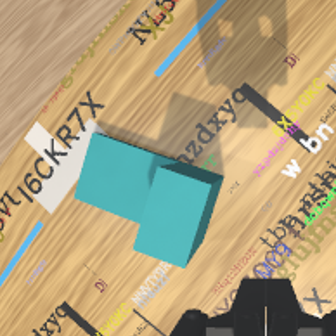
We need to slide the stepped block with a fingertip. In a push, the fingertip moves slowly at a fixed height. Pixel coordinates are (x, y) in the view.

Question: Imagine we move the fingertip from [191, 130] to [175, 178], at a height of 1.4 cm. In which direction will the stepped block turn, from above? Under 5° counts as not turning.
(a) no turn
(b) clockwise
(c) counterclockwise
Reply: a

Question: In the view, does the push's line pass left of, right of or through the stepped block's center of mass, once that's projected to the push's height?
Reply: Through it

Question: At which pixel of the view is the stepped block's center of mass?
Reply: [165, 199]

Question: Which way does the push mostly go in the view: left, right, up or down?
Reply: down
